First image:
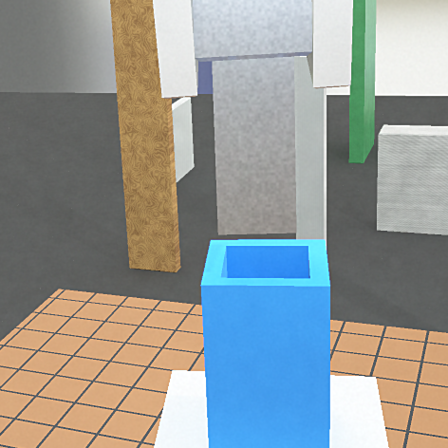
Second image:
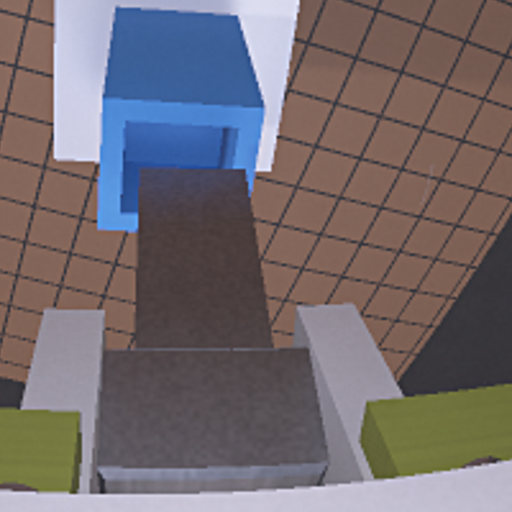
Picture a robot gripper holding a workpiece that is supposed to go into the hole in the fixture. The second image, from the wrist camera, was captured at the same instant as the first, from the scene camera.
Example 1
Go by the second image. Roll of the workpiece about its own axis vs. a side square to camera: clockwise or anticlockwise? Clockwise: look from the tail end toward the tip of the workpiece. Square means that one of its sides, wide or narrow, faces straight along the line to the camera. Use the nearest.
Clockwise

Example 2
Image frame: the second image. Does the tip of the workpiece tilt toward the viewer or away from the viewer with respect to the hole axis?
Toward

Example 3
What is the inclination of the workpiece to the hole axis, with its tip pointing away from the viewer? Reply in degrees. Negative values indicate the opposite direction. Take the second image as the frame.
-4

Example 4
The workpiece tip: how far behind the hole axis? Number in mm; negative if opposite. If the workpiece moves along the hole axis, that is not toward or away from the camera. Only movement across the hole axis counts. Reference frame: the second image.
1.9

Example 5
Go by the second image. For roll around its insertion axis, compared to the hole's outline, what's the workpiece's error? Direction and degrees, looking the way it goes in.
Counterclockwise 4°
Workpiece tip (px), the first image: (255, 223)
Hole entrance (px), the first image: (265, 261)
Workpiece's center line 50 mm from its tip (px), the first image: (250, 20)
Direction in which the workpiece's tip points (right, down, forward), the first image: [0.07, 0.97, 0.24]
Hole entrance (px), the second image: (177, 172)
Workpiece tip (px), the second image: (190, 208)
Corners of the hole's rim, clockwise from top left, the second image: (125, 120), (239, 127), (225, 219), (119, 213)
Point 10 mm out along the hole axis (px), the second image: (179, 202)
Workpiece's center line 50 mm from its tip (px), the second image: (203, 448)
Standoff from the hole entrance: 9.6 mm
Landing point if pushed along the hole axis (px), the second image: (188, 179)
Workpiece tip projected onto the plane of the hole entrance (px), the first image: (256, 258)
